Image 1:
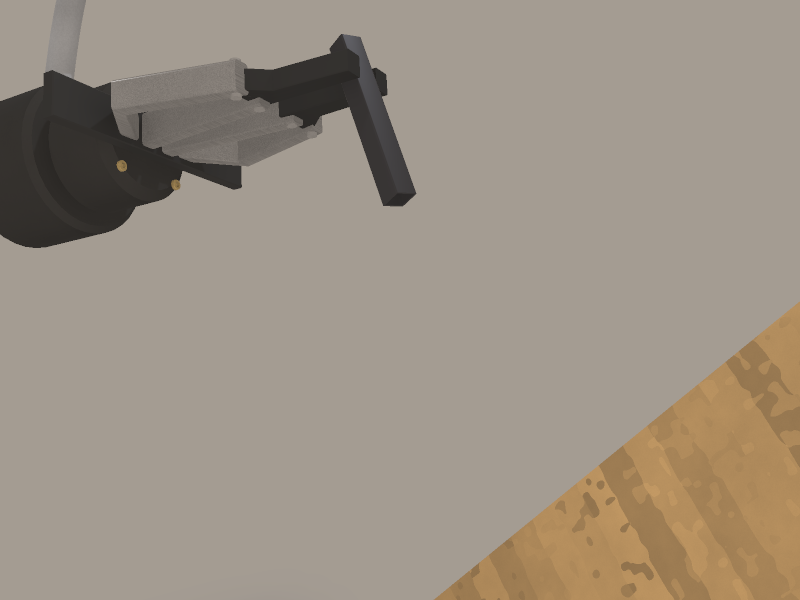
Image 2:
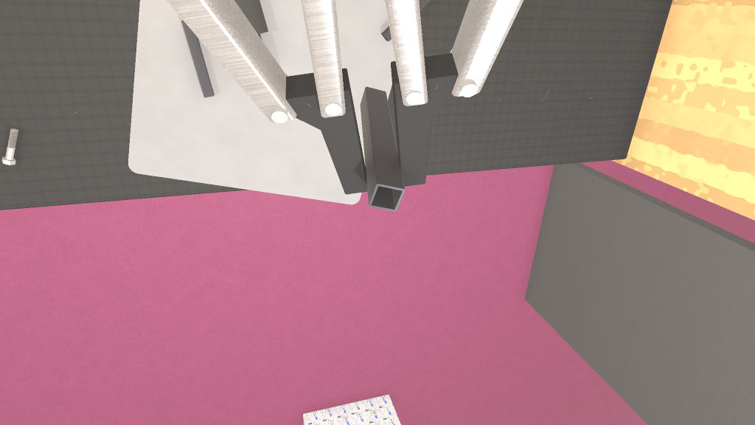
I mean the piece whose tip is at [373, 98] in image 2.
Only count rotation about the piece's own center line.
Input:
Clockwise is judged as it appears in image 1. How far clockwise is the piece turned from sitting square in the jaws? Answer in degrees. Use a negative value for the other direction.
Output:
-24

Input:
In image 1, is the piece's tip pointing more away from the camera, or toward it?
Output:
toward

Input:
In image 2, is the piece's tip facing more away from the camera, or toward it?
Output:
away

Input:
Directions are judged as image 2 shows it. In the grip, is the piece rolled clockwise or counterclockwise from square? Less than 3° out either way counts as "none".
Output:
clockwise
